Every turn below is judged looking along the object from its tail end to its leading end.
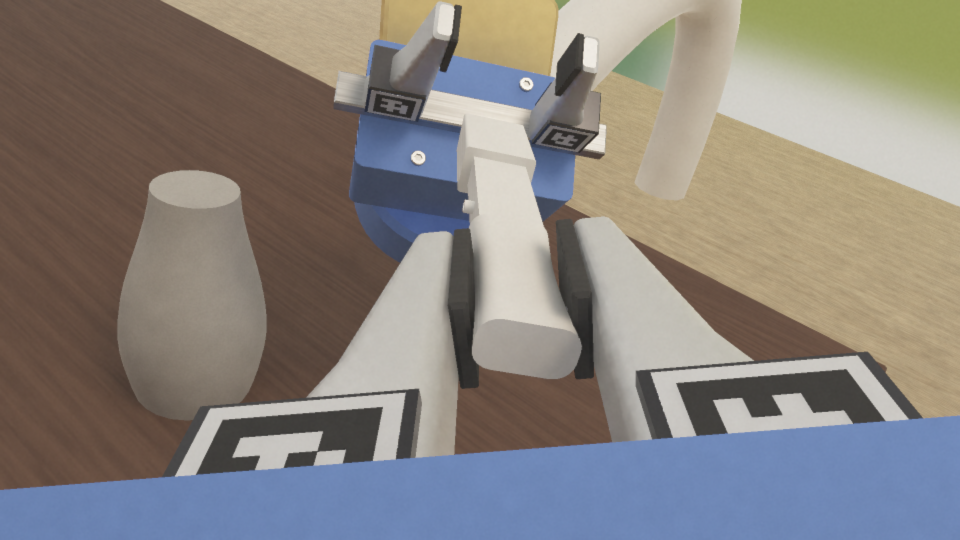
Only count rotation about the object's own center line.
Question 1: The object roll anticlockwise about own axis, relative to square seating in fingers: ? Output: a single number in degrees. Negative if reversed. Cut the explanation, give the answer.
-19
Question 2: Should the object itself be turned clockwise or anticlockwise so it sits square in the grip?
anticlockwise
